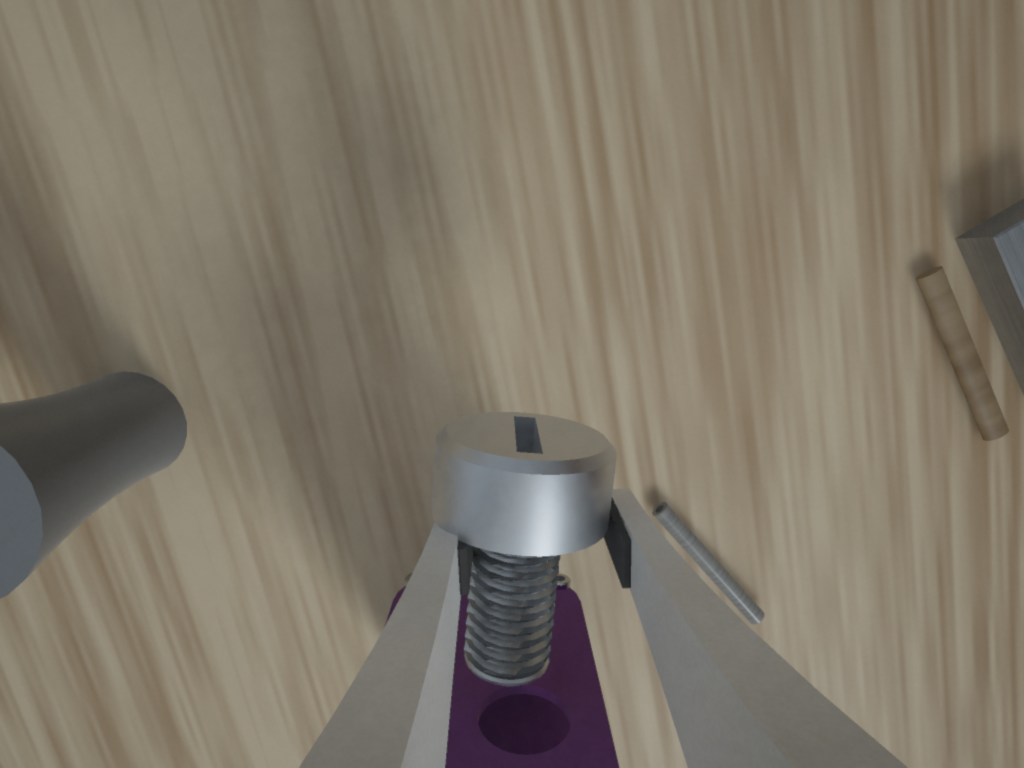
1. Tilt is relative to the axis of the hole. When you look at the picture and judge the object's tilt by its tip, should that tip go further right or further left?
The tip should go further right.
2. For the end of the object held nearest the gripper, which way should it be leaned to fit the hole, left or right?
left
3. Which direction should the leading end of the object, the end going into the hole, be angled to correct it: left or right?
right
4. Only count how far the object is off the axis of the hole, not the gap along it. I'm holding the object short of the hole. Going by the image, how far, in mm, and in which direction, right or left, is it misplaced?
4.4 mm, left
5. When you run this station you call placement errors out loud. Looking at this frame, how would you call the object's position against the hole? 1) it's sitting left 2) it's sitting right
1
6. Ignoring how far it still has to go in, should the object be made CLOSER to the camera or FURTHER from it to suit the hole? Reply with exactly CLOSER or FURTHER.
CLOSER
